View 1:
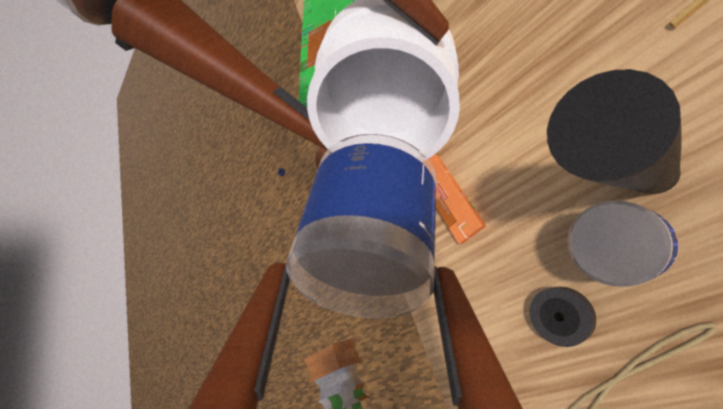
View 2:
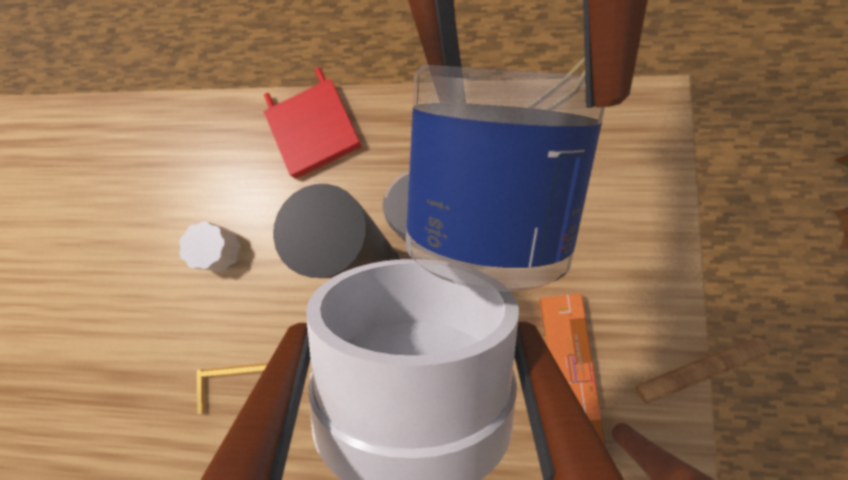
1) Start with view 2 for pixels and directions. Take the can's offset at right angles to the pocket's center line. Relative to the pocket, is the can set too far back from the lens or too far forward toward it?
Too far back from the lens, 14 mm.

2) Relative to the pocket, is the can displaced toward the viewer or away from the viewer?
Away from the viewer

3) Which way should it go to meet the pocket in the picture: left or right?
Left

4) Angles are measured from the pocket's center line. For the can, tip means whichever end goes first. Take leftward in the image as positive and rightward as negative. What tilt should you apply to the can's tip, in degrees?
-3°

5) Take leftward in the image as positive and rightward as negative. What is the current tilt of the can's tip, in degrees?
3°
